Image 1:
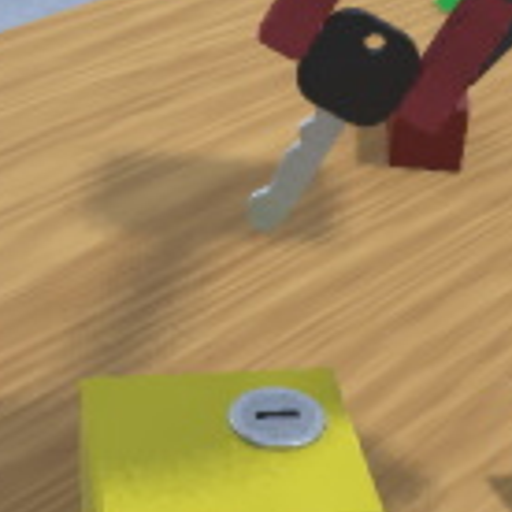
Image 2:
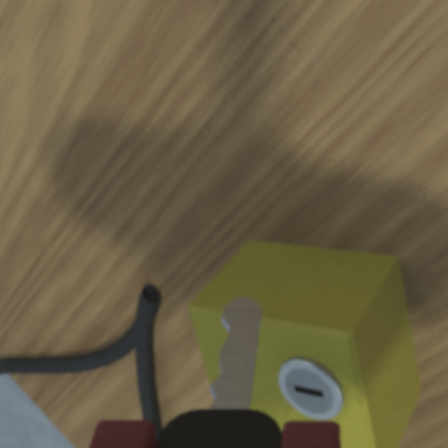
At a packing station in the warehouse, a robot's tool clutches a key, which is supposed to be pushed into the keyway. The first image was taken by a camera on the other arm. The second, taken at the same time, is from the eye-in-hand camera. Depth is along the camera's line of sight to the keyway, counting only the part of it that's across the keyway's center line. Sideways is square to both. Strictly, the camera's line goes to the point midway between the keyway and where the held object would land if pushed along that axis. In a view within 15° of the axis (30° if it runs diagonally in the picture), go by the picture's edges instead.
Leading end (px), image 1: (255, 226)
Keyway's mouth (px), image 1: (277, 414)
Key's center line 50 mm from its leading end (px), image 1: (379, 34)
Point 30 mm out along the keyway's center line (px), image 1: (289, 282)
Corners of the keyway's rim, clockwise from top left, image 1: (254, 412), (298, 410), (300, 416), (256, 418)
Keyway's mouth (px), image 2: (308, 391)
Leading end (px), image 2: (243, 300)
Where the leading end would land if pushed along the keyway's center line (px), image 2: (282, 254)
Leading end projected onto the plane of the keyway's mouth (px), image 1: (250, 299)

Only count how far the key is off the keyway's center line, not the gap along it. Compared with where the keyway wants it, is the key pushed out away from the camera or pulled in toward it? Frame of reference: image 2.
Pulled in

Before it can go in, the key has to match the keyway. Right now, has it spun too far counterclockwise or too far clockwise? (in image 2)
clockwise

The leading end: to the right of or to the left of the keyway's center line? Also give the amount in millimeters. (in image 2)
Left, 25.2 mm

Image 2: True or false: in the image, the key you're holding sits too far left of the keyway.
True

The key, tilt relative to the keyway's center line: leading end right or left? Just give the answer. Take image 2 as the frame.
Left

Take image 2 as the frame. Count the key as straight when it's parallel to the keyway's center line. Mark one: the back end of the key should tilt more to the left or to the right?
left

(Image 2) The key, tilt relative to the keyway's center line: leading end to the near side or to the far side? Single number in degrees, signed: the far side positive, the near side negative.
+13

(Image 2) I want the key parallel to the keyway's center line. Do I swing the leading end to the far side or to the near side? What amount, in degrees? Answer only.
Near side, 13°
